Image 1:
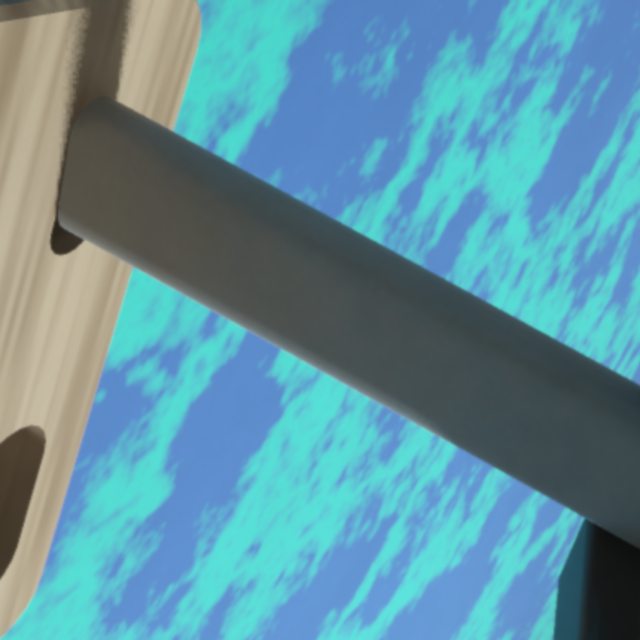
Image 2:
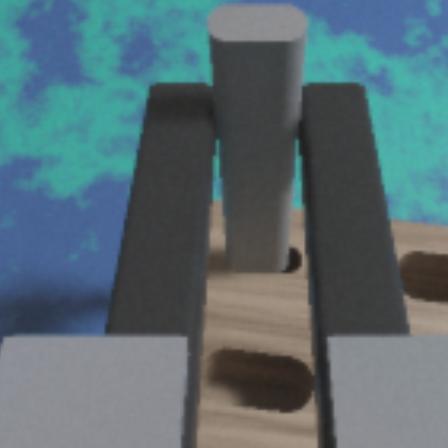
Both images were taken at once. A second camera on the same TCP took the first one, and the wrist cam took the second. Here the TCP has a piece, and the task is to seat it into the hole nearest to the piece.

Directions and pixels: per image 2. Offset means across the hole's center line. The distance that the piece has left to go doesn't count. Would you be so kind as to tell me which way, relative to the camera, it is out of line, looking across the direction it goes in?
Toward the camera
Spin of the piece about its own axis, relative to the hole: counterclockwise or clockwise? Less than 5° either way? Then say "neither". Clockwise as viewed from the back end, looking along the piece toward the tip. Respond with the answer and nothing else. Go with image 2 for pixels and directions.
Counterclockwise
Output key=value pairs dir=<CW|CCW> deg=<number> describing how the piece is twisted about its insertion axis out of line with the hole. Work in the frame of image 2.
dir=CCW deg=7
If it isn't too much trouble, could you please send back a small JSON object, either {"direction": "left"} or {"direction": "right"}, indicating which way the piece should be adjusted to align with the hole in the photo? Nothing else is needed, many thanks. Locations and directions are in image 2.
{"direction": "right"}
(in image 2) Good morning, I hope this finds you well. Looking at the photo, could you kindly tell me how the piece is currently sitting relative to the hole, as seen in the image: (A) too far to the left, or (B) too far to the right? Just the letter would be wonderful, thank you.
A
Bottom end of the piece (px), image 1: (87, 163)
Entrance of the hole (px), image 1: (84, 189)
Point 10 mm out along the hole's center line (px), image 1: (165, 236)
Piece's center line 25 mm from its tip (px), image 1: (298, 279)
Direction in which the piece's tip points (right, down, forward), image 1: [-0.87, -0.48, 0.11]
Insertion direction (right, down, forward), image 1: [-0.86, -0.49, 0.10]
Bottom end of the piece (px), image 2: (257, 259)
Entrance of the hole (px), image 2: (271, 257)
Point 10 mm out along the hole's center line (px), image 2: (272, 241)
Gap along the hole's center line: 0.3 mm
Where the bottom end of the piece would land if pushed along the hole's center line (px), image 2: (257, 260)
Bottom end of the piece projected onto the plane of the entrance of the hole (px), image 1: (84, 162)
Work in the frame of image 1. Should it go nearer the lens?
No
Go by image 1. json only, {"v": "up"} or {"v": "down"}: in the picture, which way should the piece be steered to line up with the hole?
{"v": "down"}
